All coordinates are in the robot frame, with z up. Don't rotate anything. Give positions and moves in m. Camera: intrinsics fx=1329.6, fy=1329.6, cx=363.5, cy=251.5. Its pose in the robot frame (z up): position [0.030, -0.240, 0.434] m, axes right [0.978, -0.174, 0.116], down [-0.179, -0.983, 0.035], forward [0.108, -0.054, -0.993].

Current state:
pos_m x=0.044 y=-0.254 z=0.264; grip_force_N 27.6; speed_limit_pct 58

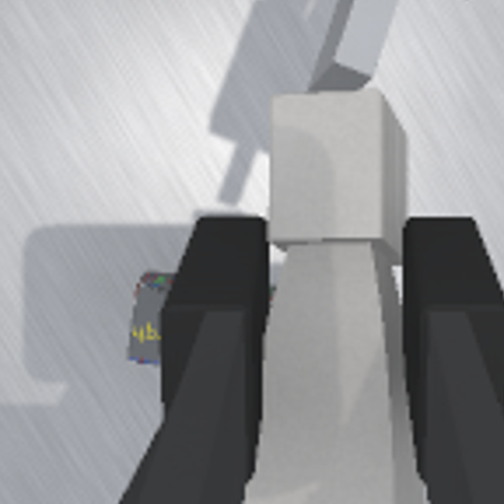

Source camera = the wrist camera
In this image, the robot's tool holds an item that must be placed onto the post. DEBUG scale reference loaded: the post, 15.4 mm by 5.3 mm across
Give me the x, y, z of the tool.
x=0.044 y=-0.254 z=0.264
